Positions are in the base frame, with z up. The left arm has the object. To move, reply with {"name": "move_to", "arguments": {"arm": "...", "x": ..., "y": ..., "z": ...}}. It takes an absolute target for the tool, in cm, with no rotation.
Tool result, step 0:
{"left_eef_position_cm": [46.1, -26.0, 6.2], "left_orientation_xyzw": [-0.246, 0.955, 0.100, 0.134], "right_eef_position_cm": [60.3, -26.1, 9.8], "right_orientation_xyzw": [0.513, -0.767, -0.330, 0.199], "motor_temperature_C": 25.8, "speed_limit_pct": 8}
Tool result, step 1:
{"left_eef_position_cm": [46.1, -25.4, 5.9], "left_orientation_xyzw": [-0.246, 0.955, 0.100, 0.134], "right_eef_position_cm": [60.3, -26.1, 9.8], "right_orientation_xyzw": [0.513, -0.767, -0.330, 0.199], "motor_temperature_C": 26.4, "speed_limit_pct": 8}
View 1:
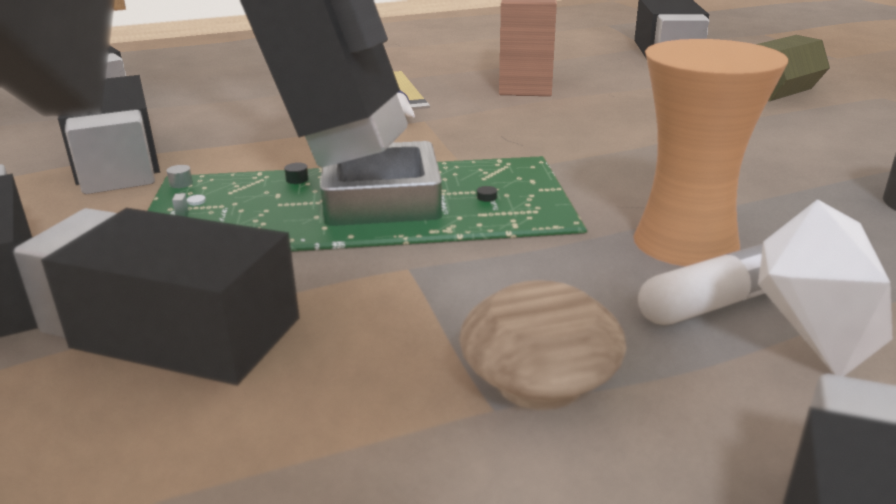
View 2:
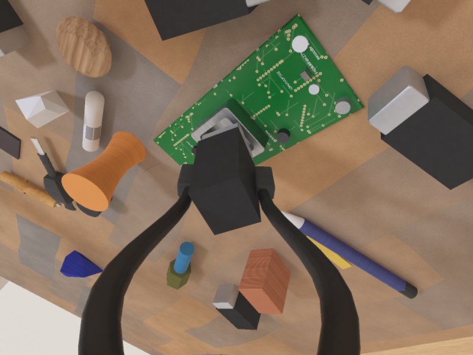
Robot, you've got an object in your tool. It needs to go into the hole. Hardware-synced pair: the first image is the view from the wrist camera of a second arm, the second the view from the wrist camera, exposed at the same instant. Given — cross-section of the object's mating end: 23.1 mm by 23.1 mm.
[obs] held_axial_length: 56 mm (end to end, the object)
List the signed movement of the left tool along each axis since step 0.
[0.0, 0.6, -0.3]
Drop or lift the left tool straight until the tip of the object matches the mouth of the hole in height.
{"name": "move_to", "arguments": {"arm": "left", "x": 46.1, "y": -25.4, "z": 5.3}}
